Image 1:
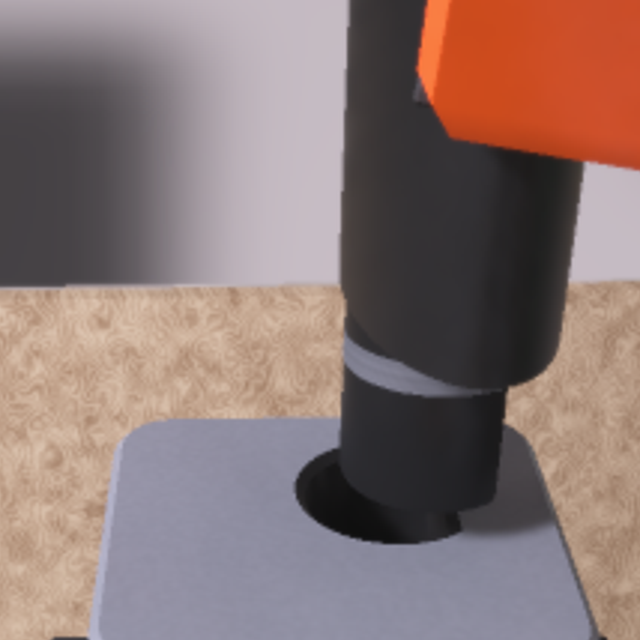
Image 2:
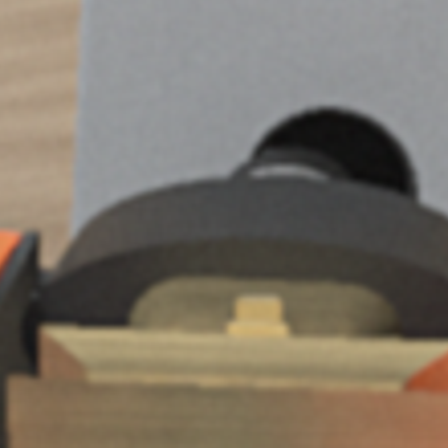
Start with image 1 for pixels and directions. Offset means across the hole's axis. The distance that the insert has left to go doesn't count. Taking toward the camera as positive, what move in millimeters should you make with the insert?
-2.8 mm

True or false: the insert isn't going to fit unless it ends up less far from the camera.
False

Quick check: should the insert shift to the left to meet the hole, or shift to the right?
It should shift to the left.

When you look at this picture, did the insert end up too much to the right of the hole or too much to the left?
right

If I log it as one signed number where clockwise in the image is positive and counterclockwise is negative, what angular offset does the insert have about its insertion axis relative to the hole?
-2°

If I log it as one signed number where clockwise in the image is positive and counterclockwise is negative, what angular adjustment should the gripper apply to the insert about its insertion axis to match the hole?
2°

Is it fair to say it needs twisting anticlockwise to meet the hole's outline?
No

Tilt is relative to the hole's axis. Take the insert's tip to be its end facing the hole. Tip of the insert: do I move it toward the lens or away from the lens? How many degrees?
Away from the lens, 3°
